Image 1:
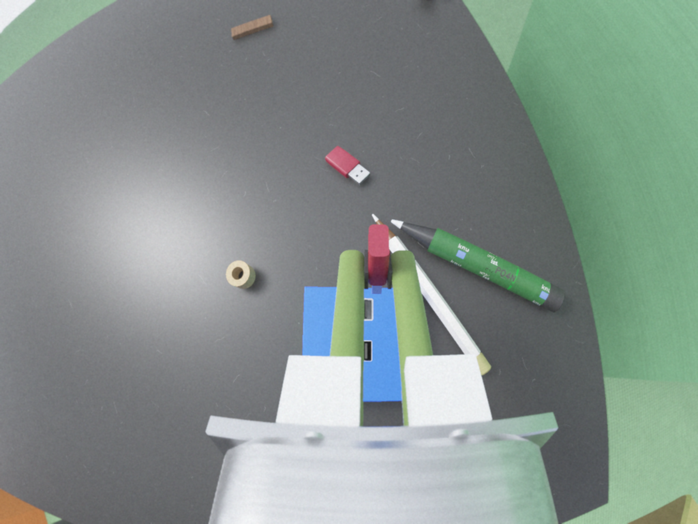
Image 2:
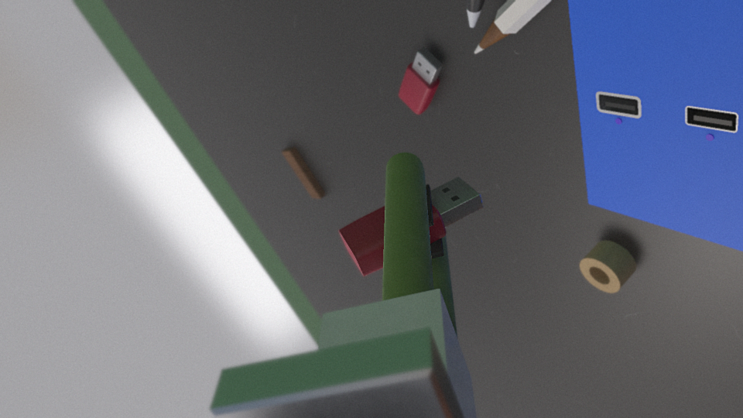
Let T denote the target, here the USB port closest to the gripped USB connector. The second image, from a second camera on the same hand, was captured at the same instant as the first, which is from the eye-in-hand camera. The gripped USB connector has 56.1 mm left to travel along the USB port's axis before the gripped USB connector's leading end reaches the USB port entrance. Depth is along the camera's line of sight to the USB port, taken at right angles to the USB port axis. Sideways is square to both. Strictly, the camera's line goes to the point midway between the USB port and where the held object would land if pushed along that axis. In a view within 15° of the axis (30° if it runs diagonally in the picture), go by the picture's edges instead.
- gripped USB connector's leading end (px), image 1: (376, 283)
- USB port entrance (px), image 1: (367, 309)
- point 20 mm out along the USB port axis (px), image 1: (369, 305)
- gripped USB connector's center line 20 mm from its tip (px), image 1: (377, 261)
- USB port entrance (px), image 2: (618, 104)
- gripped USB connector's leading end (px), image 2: (471, 191)
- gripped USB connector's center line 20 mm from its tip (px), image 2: (404, 225)
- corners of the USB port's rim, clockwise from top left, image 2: (598, 93), (638, 99), (638, 115), (599, 109)
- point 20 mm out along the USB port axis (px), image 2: (576, 135)
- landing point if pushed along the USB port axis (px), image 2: (597, 98)
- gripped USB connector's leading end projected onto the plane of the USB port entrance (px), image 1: (369, 298)

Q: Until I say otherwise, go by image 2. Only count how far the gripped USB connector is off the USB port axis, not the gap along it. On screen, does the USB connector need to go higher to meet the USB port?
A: No

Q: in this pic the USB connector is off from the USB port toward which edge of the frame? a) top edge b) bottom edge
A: a

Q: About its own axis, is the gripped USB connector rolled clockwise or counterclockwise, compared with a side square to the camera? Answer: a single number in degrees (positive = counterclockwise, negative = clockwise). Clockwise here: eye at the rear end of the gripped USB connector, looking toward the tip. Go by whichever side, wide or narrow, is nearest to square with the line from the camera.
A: -36

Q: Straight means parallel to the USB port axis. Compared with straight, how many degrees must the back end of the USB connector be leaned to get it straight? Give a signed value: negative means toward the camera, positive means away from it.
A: -16°

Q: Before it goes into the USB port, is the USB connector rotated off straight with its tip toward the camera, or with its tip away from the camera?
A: It's rotated with its tip toward the camera.

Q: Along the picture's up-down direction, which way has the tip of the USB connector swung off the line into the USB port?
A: Downward

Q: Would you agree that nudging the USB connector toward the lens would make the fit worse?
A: No

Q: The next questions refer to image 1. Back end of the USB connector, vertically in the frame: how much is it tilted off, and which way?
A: 18°, up

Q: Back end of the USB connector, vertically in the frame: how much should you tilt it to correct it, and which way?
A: 18°, down
